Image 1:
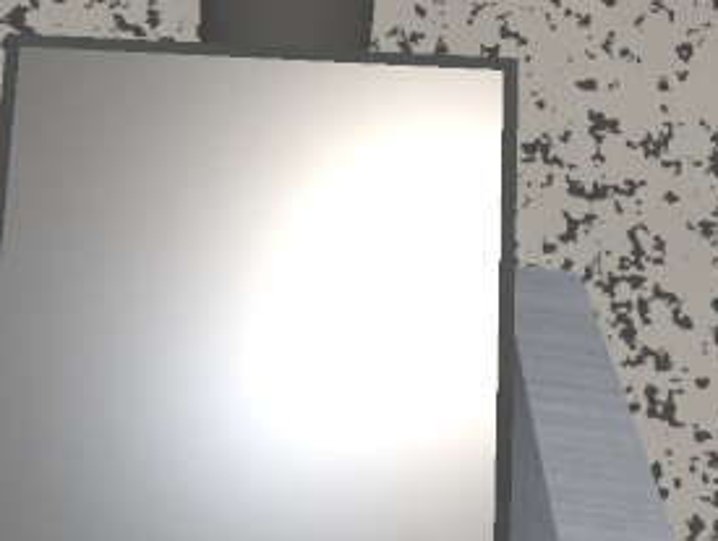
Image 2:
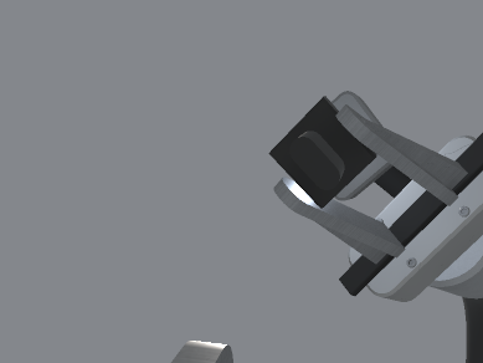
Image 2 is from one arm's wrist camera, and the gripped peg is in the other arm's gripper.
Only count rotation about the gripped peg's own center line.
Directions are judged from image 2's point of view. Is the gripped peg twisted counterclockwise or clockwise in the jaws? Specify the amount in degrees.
clockwise, 4.0 deg
